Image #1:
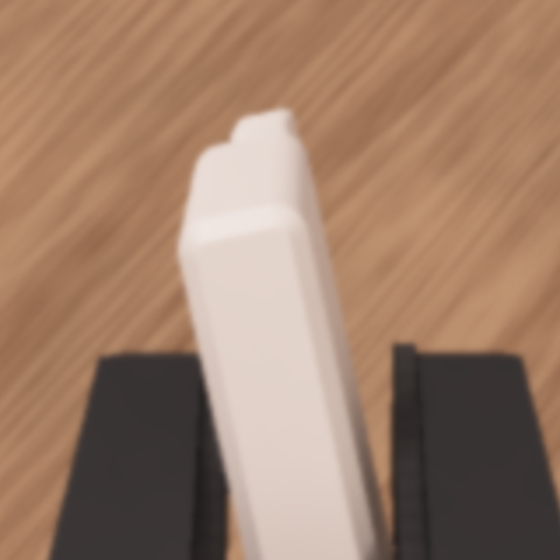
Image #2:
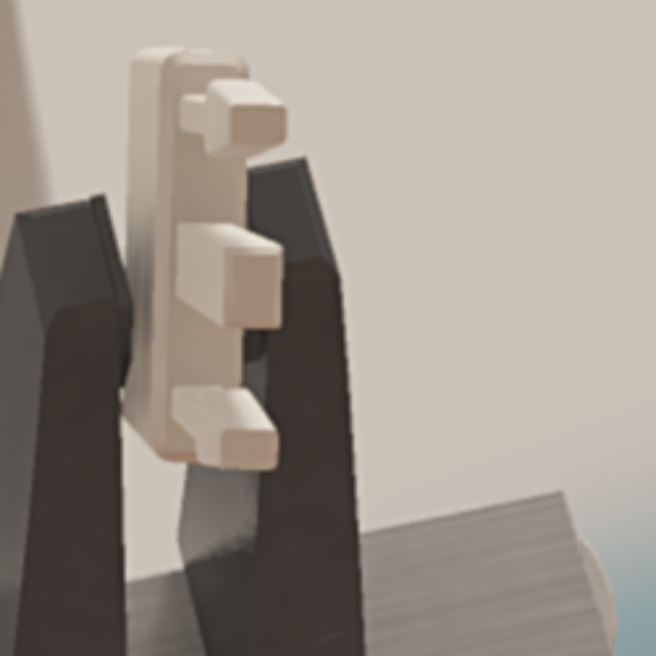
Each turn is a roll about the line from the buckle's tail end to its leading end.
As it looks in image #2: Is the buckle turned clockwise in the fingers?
yes
